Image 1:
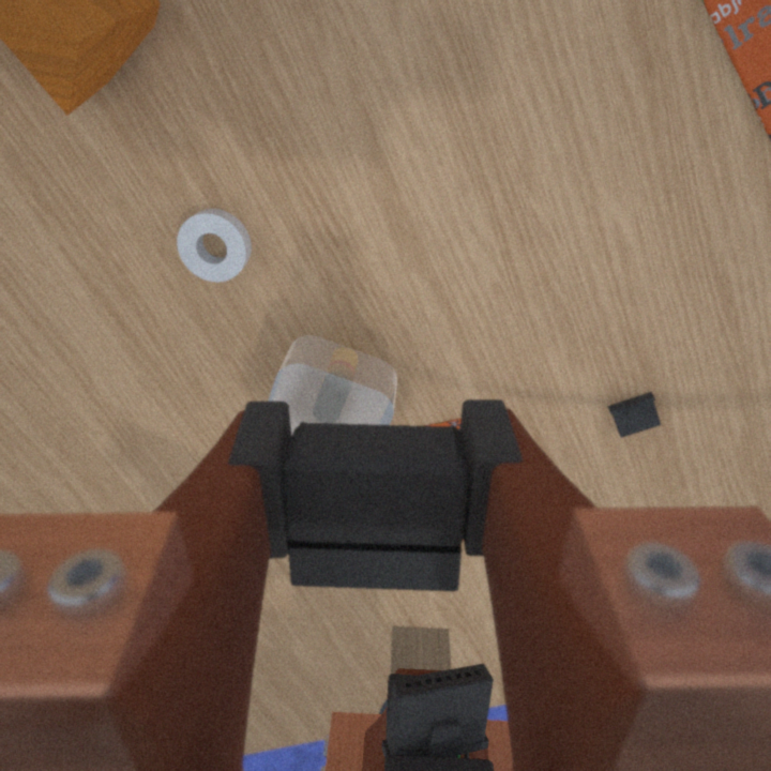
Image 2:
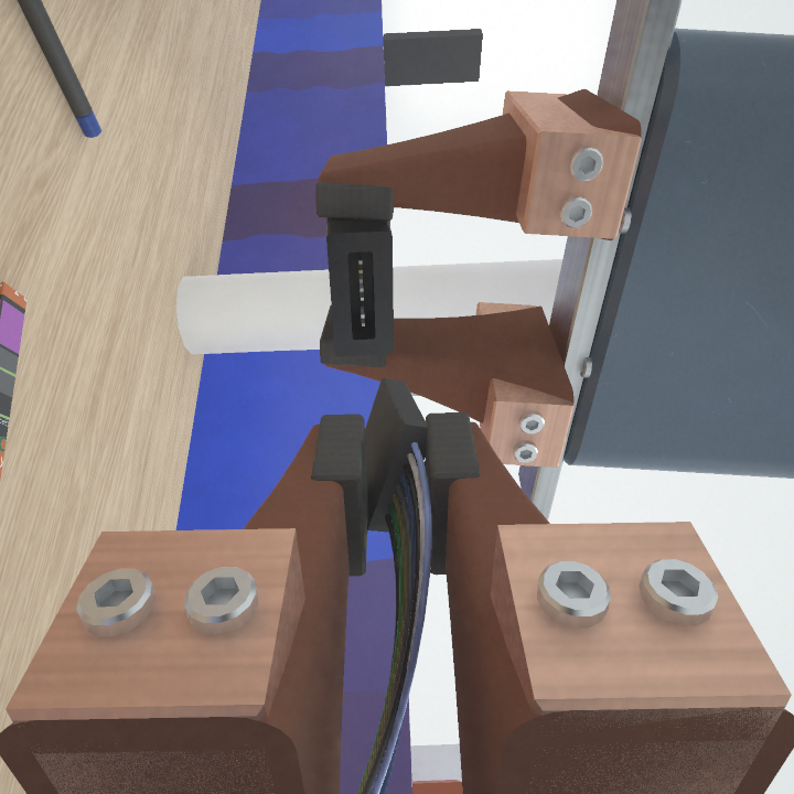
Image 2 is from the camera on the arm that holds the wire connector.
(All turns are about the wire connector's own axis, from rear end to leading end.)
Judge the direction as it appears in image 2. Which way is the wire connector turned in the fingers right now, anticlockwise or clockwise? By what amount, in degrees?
Clockwise, 18°

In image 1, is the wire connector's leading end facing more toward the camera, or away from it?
Toward

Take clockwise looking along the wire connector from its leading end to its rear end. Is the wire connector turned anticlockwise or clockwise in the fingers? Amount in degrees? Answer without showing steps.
Anticlockwise, 18°

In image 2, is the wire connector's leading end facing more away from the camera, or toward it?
Away

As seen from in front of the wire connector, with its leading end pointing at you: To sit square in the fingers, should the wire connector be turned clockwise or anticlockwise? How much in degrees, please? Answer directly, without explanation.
Clockwise, 18°

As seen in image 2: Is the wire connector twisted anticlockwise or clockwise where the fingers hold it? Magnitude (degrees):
Clockwise, 18°
